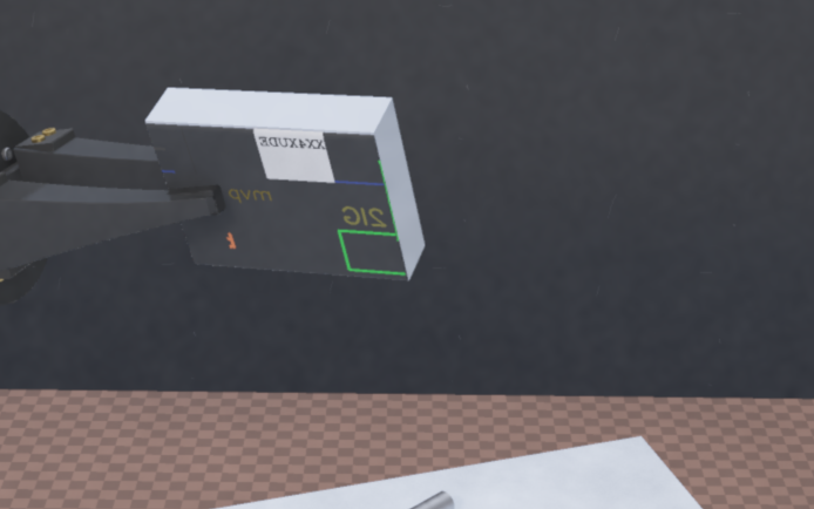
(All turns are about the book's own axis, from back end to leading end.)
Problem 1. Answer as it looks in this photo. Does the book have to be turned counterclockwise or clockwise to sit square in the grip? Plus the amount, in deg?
Clockwise, 17.3 deg

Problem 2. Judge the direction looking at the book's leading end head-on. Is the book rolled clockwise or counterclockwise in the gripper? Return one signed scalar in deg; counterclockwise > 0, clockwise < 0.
17.3

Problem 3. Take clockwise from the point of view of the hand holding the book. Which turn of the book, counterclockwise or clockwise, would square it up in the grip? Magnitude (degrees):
Counterclockwise, 17.3 deg
